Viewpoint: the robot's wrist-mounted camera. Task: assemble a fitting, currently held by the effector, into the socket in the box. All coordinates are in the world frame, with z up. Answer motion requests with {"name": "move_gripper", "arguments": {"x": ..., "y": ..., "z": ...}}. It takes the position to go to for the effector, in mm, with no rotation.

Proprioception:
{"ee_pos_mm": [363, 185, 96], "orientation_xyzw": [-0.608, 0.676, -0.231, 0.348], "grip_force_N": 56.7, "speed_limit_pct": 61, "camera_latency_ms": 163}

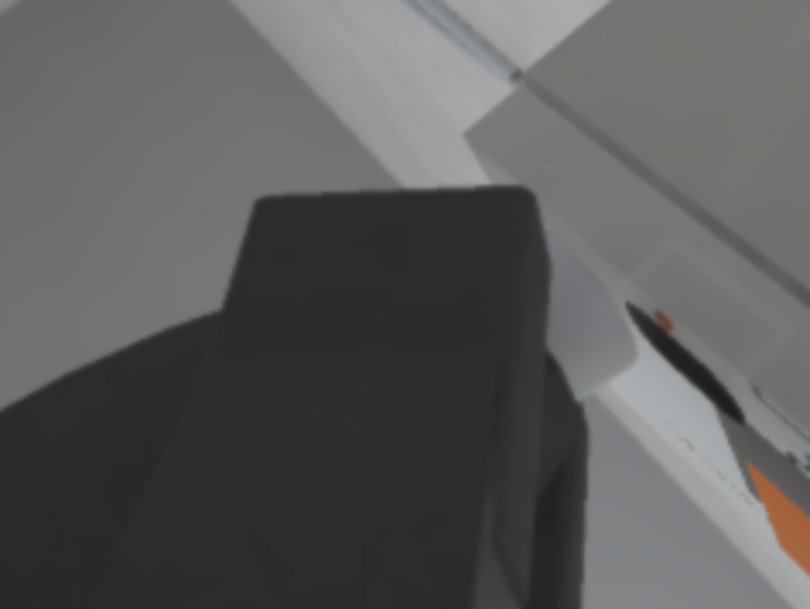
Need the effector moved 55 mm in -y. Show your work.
Now at [363, 185, 96]
Move by [0, -55, 0]
x: 363 + 0 = 363
y: 185 - 55 = 130
z: 96 + 0 = 96
Final answer: {"name": "move_gripper", "arguments": {"x": 363, "y": 130, "z": 96}}
